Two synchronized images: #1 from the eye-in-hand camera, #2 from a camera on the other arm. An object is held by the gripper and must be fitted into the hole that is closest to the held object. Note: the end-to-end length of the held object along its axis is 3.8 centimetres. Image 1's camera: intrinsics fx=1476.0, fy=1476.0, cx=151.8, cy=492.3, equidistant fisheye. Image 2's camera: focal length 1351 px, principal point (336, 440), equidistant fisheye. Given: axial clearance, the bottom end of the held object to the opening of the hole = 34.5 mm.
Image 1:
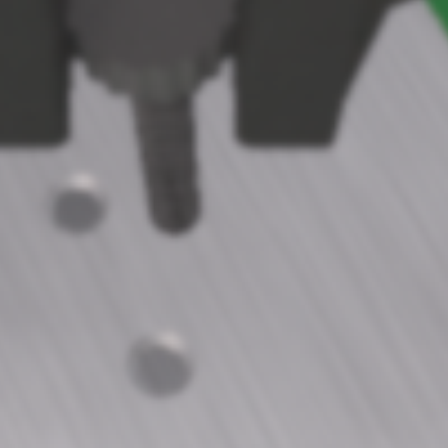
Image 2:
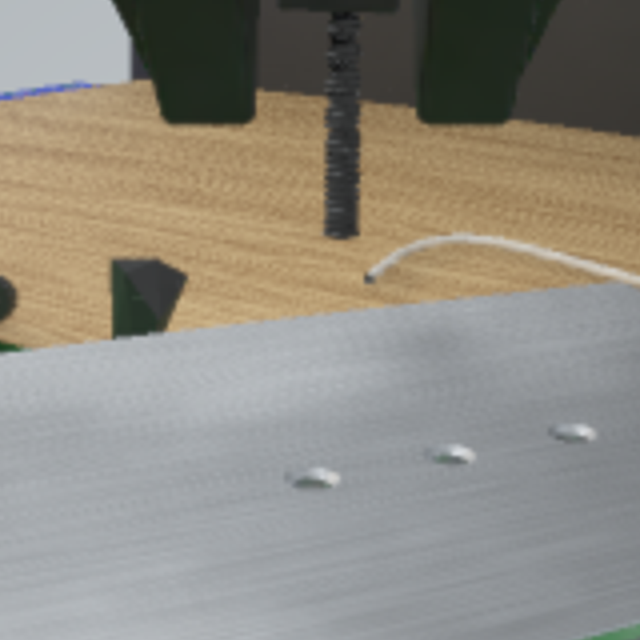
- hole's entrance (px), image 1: (160, 365)
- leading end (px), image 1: (175, 213)
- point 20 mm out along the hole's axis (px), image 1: (159, 301)
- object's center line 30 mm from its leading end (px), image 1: (156, 49)
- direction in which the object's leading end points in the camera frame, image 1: [0.06, 0.22, 0.97]
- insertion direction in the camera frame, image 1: [0.01, 0.23, 0.97]
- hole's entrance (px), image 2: (311, 478)
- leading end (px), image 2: (341, 236)
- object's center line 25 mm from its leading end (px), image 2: (344, 40)
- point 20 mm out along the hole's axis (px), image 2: (314, 339)
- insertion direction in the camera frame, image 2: [-0.03, 0.93, 0.37]
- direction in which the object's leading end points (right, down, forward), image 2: [-0.01, 0.95, 0.32]
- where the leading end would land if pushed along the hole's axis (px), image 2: (334, 483)
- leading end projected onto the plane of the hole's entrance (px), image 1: (174, 339)
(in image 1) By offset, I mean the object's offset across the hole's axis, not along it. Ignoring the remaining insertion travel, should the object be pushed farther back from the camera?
No.
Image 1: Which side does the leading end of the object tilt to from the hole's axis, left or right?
right
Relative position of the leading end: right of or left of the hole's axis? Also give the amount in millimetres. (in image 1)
right, 1.5 mm
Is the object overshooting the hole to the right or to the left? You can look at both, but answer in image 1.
right
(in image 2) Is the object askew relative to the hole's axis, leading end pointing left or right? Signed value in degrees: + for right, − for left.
0.9
